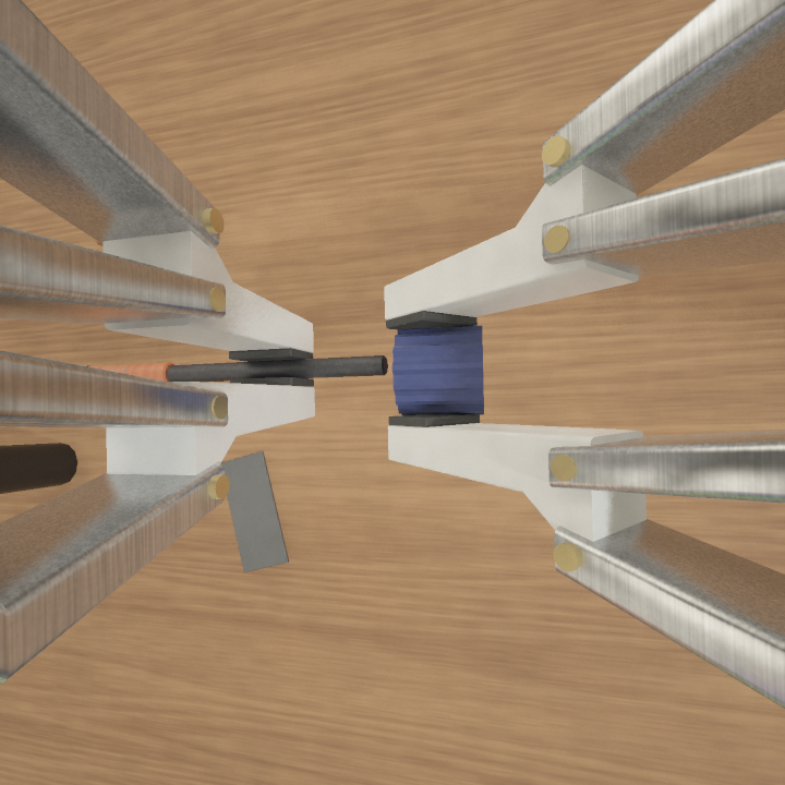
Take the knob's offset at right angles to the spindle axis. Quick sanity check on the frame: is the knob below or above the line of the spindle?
Below
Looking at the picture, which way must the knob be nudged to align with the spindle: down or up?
Up
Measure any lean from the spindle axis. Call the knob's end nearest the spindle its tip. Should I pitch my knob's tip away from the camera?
Yes.
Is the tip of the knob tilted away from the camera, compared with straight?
No
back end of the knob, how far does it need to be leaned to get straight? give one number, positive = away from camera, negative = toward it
-2°
